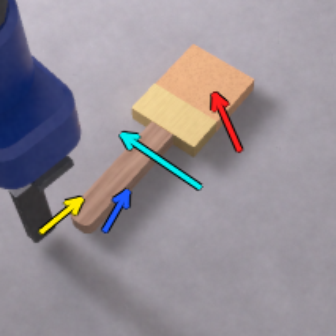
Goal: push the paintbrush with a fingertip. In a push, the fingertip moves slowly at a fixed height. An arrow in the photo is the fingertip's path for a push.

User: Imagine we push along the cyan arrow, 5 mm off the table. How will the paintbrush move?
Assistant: It slides, and turns clockwise by about 25° (seen from above).
